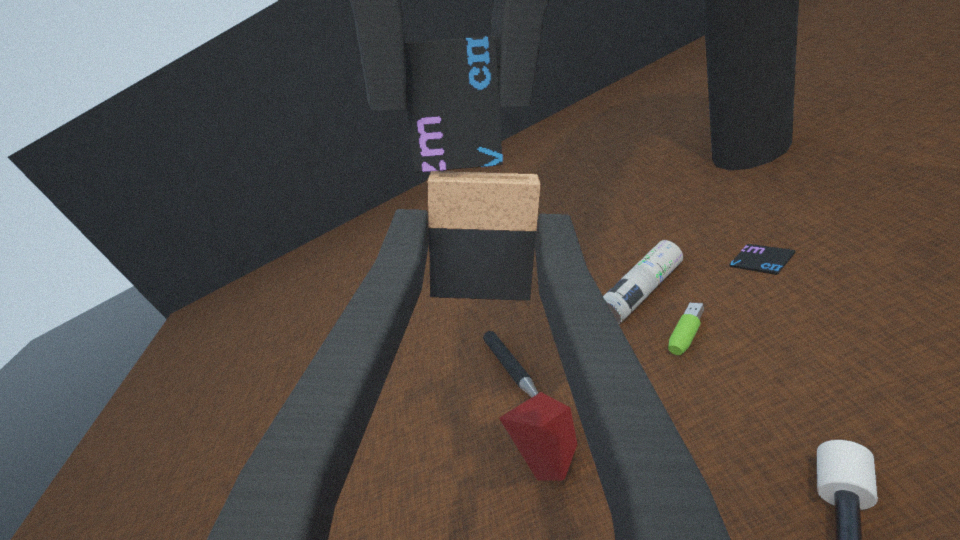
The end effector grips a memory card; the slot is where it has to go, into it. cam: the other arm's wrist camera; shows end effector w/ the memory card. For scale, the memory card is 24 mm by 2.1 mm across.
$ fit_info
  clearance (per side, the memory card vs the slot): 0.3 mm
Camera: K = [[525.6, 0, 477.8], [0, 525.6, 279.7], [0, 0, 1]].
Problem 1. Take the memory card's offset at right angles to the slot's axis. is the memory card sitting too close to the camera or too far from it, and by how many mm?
too far from the camera, 1 mm
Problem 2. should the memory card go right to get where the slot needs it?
yes
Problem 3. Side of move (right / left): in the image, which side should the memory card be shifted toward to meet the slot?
Right
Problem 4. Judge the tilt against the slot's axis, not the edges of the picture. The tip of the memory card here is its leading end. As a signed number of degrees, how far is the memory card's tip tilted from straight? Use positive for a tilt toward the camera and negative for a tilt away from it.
+8°
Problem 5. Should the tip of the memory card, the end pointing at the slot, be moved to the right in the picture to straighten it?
No
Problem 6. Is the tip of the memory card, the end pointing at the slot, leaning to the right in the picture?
Yes
